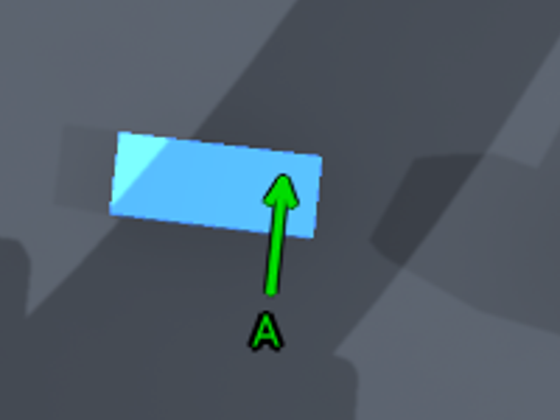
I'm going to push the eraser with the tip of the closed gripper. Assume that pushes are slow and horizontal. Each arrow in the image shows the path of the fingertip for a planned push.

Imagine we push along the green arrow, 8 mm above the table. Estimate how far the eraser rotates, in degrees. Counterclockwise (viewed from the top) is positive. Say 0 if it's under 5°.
31
